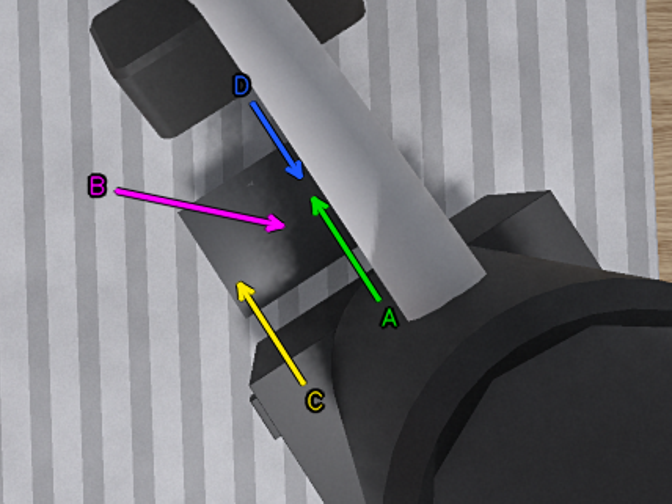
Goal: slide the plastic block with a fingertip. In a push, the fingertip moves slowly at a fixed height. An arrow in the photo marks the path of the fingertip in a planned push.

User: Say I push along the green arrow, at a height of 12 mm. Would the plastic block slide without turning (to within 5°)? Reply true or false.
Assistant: false
